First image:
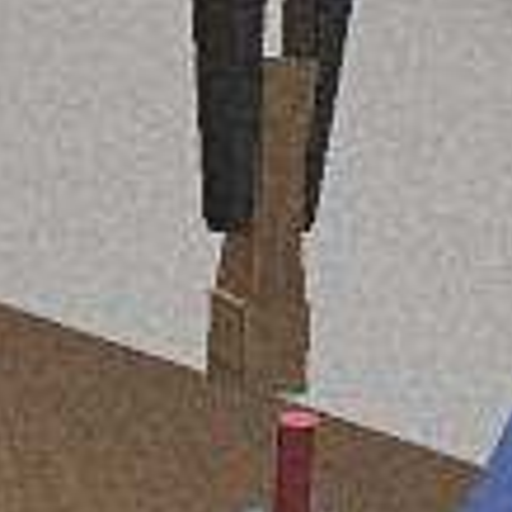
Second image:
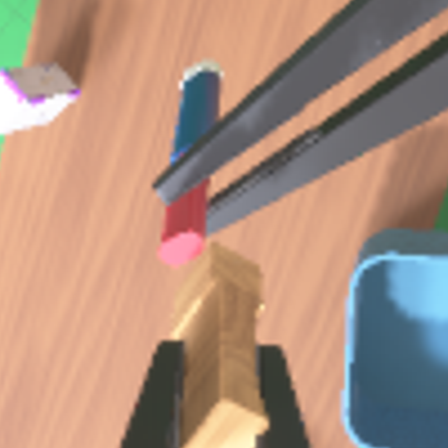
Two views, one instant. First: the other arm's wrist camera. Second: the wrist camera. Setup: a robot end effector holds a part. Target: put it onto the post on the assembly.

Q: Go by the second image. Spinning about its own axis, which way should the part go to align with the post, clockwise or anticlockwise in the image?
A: It should go clockwise.
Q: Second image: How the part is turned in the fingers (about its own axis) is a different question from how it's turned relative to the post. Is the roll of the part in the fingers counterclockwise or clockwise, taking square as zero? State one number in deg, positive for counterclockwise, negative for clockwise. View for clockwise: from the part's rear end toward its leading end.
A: -30
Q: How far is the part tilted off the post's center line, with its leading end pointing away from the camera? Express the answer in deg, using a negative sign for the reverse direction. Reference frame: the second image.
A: 0
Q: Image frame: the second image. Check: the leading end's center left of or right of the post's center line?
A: right
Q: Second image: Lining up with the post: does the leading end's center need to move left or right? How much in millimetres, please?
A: 7.6 mm left
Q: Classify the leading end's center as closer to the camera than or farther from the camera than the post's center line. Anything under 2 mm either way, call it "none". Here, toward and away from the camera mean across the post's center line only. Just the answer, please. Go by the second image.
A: farther
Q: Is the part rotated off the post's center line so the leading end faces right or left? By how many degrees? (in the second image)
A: 2 degrees left
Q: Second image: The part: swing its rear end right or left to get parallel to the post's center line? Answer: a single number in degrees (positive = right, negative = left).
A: -2
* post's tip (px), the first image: [298, 418]
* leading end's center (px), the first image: [255, 385]
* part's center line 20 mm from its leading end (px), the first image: [261, 257]
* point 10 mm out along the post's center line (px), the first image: [302, 357]
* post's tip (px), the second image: [181, 248]
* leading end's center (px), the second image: [217, 280]
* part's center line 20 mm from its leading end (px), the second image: [217, 339]
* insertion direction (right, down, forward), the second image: [0.03, -0.44, 0.90]
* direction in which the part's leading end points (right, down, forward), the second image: [-0.01, -0.44, 0.90]
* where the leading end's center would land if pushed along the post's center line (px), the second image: [218, 265]
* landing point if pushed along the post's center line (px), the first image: [252, 421]
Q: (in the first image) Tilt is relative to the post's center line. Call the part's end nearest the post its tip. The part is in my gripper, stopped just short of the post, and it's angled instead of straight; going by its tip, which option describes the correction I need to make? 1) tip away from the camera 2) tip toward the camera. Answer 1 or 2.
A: 2
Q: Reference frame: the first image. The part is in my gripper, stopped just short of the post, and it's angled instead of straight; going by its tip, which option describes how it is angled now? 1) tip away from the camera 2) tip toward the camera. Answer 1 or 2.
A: 1
